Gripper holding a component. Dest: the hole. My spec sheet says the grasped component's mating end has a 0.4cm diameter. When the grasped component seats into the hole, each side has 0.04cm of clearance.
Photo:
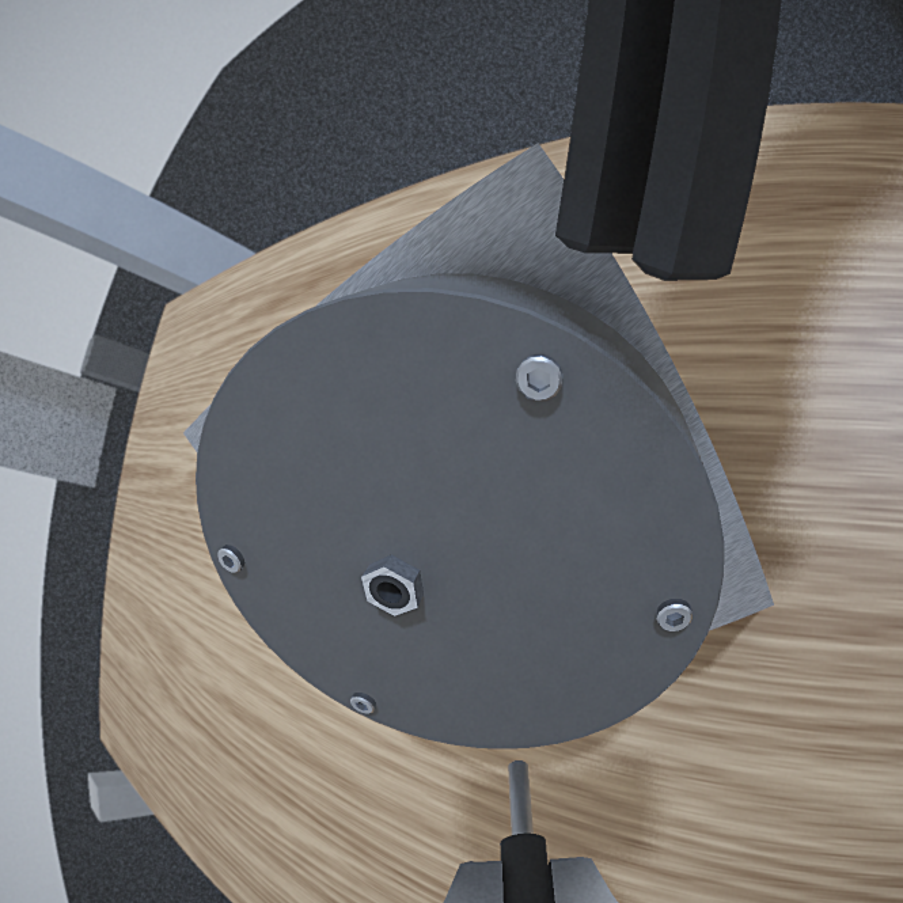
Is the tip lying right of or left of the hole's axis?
right
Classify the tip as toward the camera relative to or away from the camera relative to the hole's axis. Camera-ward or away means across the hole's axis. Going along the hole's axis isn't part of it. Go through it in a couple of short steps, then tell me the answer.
Tip at [517, 763], hole at [389, 592]
Gap along the axis ≈ 7.7 mm
Pushed straight in, it lands at [524, 733]
Its miss has a component of 92.6 px away from the camera
Scale that way ≈ 3.25 px/mm
Offset = 92.6 / 3.25 = 28.5 mm
Final answer: away
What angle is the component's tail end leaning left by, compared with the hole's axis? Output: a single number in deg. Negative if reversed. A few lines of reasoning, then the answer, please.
Tip at [517, 763]
20 mm back along its center line: [523, 851]
If it were straight, that would be at [497, 852]
The difference has a component of 23.0 px right
At about 5.55 px/mm, that's 23.0 / 5.55 = 4.1 mm
Its tail end leans asin(4.1 / 20) = 12° that way, so its tip points left
Final answer: -12
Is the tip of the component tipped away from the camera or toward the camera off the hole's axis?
away
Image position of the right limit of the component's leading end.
[524, 764]
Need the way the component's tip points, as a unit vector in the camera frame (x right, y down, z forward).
[0.01, -0.42, 0.91]
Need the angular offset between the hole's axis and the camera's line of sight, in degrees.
46°
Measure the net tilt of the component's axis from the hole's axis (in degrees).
13°
